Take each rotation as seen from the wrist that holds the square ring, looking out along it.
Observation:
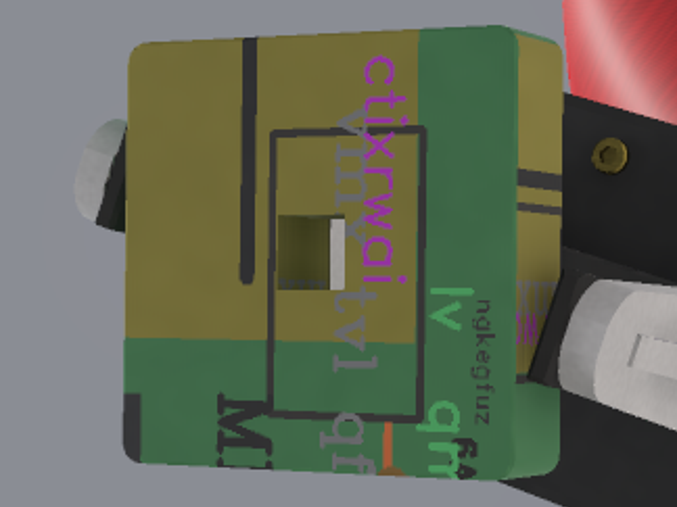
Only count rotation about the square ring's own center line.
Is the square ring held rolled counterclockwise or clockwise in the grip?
clockwise
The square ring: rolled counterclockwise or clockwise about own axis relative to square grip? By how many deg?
clockwise, 17°
